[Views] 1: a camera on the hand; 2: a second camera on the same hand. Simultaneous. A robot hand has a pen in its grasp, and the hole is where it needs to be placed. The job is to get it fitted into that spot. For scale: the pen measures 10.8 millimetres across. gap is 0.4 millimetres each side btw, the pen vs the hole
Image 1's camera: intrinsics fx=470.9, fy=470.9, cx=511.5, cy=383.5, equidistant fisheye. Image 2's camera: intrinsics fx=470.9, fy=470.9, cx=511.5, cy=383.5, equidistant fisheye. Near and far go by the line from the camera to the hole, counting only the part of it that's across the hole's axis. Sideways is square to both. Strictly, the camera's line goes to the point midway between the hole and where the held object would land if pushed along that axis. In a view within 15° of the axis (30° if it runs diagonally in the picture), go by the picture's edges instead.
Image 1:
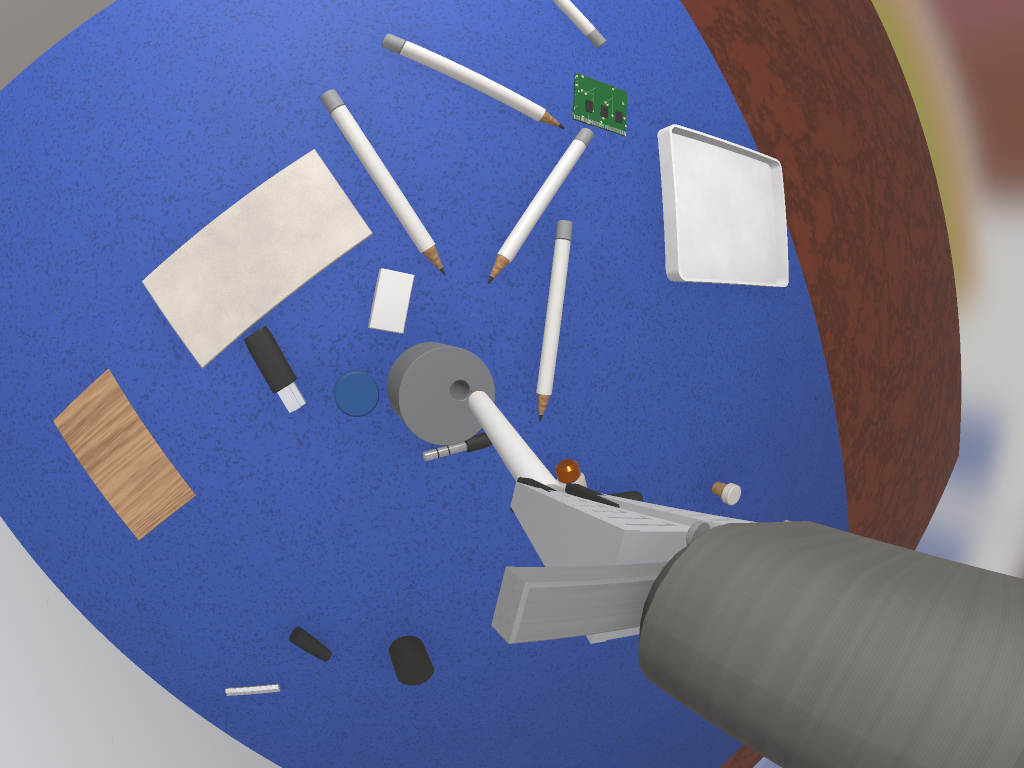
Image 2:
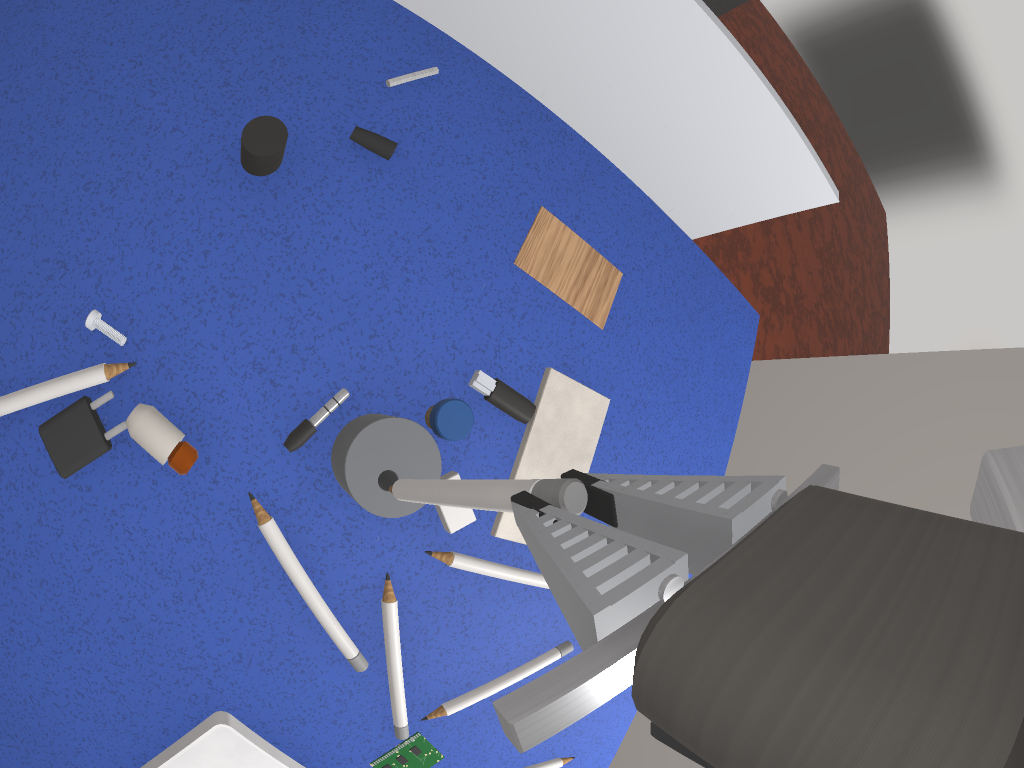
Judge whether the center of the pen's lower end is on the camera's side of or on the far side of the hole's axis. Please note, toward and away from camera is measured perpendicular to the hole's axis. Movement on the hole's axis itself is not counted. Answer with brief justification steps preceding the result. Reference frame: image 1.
Image 1: leading end at [471, 391], hole at [460, 390]
Image 2: leading end at [388, 488], hole at [388, 480]
Let g be the gap along the axis, d the offset away from image 1's camera, and s the offset downward in image 1
s ≈ -2.5 mm
In image 1 it looks 5.8 mm out along the axis: 0.34 g + 0.94 d + 0.01 s = 5.8
In image 2 it looks 2.2 mm out along the axis: 0.33 g - 0.75 d - 0.57 s = 2.2
Solving: g = 9.0 mm, d = 2.9 mm
Answer: far side
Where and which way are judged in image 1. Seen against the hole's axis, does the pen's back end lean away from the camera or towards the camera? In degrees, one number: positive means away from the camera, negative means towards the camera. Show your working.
Leading end at [471, 391]
50 mm back along its center line: [491, 419]
If it were straight, that would be at [507, 408]
The difference has a component of 8.5 px towards the camera
At about 2.01 px/mm, that's 8.5 / 2.01 = 4.2 mm
Its back end leans asin(4.2 / 50) = 5° that way, so its leading end points away from the camera
Answer: -5
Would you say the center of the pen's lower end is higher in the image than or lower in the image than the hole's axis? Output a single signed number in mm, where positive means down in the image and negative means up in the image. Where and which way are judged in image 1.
-2.5
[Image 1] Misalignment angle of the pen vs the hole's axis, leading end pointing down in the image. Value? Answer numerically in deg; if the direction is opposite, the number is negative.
-9
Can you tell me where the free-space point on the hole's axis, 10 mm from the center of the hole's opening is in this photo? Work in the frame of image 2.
[393, 483]
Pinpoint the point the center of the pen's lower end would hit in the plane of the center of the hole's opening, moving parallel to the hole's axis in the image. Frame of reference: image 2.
[383, 485]
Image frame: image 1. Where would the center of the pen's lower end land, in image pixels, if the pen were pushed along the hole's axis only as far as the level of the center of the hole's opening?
[466, 388]
